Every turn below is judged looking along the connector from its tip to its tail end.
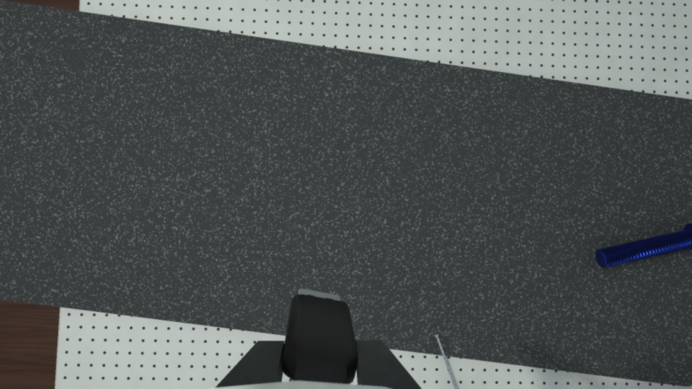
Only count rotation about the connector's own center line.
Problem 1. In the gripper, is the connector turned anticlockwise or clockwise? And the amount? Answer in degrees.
11° anticlockwise

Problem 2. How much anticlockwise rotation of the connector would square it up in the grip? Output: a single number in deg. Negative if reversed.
-11
